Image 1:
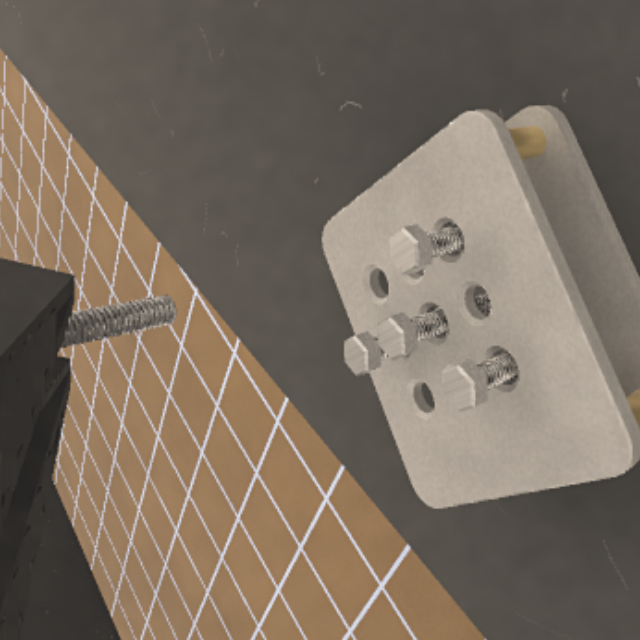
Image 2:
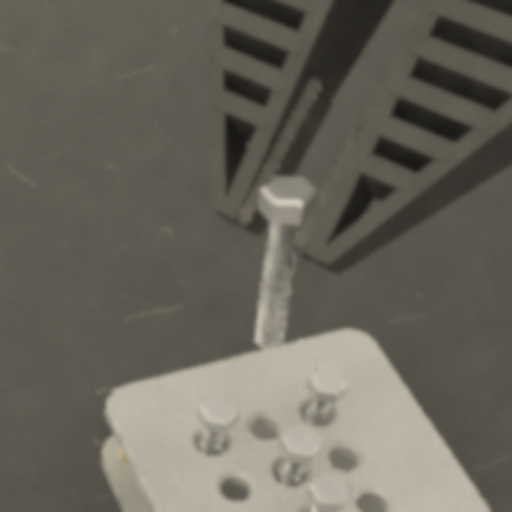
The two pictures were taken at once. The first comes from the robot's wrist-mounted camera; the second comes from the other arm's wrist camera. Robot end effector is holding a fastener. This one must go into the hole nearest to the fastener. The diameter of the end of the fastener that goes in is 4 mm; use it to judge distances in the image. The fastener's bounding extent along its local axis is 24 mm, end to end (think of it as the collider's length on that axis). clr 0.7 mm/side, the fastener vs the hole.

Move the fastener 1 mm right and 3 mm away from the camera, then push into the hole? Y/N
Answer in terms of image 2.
No. Tilt the fastener's tail end 6 deg right and 7 deg towards the camera, pivoting on its tip. Then make that move, and slide it straight in.
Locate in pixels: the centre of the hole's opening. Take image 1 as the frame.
x=409, y=263
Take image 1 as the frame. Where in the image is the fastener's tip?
x=168, y=309
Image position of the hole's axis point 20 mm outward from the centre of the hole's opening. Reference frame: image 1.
x=306, y=291
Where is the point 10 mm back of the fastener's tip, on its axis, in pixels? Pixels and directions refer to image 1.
x=91, y=324
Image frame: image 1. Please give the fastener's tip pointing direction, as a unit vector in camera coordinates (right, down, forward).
[0.60, -0.09, 0.80]
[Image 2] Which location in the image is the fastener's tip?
x=269, y=341
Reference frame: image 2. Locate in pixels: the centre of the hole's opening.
x=236, y=486
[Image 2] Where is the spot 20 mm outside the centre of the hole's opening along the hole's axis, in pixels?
x=257, y=412
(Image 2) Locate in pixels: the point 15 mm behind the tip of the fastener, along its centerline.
x=281, y=249
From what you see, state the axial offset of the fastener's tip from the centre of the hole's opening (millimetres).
39
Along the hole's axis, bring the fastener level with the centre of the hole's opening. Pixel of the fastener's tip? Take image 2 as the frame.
x=225, y=498
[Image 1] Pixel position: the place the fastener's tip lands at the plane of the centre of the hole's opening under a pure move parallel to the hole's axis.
x=397, y=252
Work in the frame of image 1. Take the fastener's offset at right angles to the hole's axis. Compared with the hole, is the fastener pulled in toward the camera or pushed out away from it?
Pushed out
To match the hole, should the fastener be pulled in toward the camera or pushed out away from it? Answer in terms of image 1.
Pulled in
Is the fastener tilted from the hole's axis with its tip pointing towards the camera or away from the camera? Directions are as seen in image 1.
Away
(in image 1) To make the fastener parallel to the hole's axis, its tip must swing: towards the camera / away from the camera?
Towards
